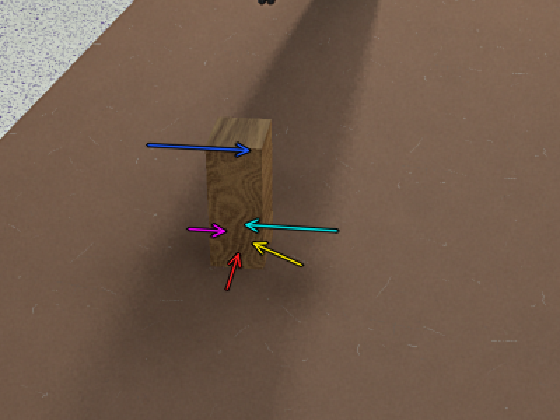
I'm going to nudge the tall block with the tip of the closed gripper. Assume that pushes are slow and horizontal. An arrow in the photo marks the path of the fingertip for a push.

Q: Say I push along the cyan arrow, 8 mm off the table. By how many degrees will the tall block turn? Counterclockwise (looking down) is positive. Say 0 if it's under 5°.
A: 45
